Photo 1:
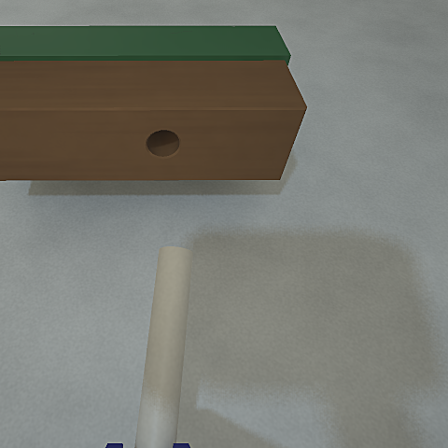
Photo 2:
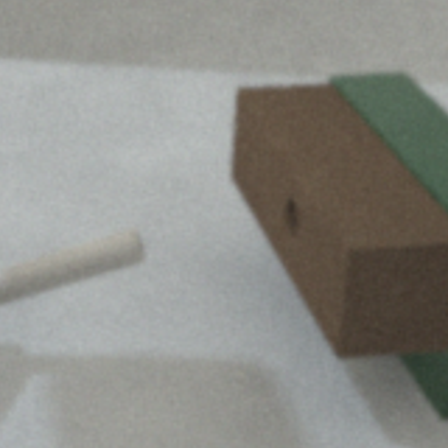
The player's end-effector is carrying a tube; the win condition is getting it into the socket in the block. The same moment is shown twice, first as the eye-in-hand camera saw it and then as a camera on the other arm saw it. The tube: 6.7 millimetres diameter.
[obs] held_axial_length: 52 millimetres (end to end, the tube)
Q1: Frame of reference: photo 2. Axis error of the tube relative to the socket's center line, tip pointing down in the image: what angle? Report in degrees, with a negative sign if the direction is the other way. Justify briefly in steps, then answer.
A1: Tip at x=140, y=244
20 mm back along its center line: x=40, y=275
If it were straight, that would be at x=35, y=251
The difference has a component of 24.2 px down in the image
At about 5.29 px/mm, that's 24.2 / 5.29 = 4.6 mm
Its rear end leans asin(4.6 / 20) = 13° that way, so its tip points up in the image
Answer: -13

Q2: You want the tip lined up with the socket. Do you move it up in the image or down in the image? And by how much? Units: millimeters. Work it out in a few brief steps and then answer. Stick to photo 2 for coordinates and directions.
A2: Tip at x=140, y=244, socket at x=290, y=219
Gap along the axis ≈ 29.6 mm
Pushed straight in, it lands at x=292, y=234
Its miss has a component of 15.5 px down in the image
Scale that way ≈ 5.22 px/mm
Offset = 15.5 / 5.22 = 3.0 mm
Answer: up, 3.0 mm

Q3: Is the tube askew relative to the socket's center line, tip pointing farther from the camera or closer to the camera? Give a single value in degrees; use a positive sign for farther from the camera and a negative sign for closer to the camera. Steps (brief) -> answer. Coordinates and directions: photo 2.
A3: If it were straight, the tube would be seen about 80° from end-on
It's seen about 96° from end-on
Its rear end leans 96 - 80 = 16° farther from the camera, so its tip points closer to the camera
Answer: -16
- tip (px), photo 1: x=175, y=252
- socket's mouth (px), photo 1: x=163, y=144
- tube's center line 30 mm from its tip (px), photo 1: x=157, y=424
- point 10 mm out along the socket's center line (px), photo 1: x=164, y=173
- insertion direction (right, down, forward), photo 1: [0.00, -0.77, 0.63]
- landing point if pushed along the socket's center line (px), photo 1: x=169, y=153
